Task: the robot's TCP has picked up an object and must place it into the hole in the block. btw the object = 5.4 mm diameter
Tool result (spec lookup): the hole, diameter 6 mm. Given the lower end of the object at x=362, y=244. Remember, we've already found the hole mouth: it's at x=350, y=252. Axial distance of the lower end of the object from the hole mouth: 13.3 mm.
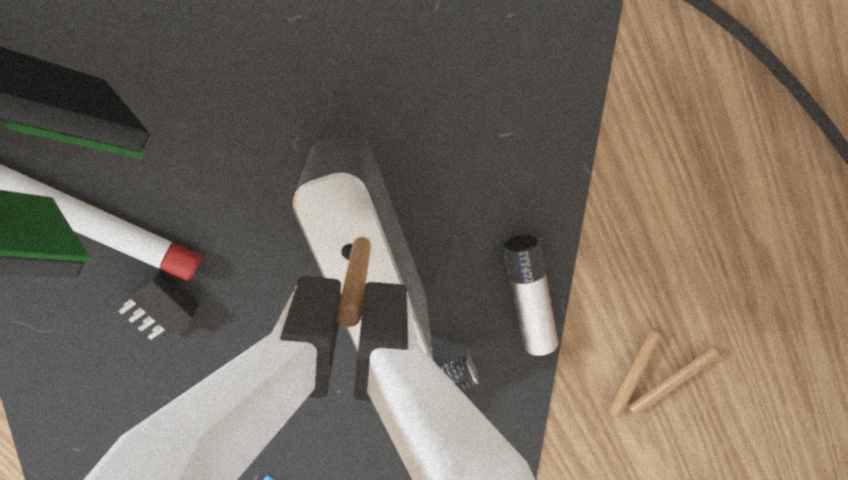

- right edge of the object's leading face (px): x=368, y=245
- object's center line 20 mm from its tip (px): x=357, y=270
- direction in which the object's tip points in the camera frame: [-0.03, -0.33, 0.94]
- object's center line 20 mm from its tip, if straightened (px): x=359, y=278
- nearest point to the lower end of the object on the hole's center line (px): x=348, y=272
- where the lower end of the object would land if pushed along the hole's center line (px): x=363, y=225
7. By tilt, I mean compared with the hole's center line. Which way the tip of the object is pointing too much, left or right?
It points too much to the right.
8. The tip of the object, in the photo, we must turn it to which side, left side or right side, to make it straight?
left
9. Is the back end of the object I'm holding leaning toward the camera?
Yes.
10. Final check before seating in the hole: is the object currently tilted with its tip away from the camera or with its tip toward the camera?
It is tilted with its tip 6° away from the camera.
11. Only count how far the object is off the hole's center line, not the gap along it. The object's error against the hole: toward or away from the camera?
Toward
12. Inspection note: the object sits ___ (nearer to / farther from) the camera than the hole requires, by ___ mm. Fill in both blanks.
Nearer to, 9 mm
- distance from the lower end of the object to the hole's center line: 10 mm
